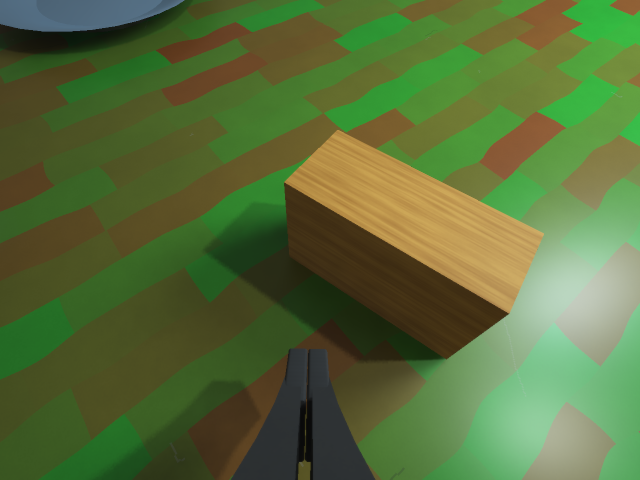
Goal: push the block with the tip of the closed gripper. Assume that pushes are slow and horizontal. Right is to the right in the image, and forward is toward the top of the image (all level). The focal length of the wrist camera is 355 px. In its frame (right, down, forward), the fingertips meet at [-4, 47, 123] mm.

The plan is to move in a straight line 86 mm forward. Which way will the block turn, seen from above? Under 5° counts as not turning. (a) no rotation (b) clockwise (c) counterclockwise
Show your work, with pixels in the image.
The push goes from [307, 374] to [309, 185].
In the image, it goes mostly up.
The center of mass is at [393, 247]. Projected to the push's height, it's at [398, 235].
The push's line passes left of the center of mass.
Pushing up, left of the center of mass, turns it clockwise.
Answer: b

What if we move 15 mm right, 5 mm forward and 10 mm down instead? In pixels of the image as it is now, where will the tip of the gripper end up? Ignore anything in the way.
[348, 367]

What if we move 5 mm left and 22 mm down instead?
[294, 385]

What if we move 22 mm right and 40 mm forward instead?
[363, 272]

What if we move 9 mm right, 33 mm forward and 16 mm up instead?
[334, 269]
